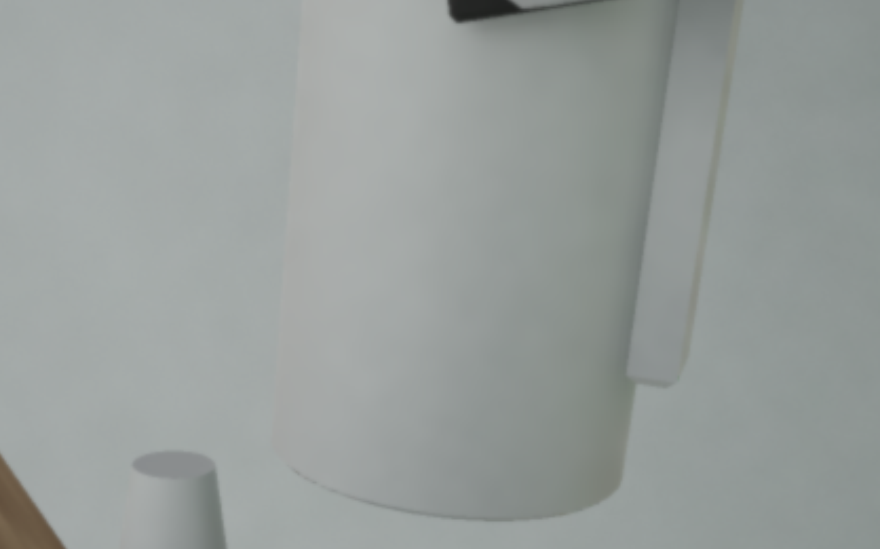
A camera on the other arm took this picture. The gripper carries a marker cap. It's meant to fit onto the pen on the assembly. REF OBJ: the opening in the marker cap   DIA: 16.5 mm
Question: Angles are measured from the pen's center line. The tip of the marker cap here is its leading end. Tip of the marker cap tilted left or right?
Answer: Left
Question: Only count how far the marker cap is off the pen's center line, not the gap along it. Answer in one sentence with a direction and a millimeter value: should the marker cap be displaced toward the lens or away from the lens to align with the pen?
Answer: It should be displaced 1.8 mm toward the lens.
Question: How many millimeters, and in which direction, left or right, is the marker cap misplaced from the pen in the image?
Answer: 15.3 mm, right
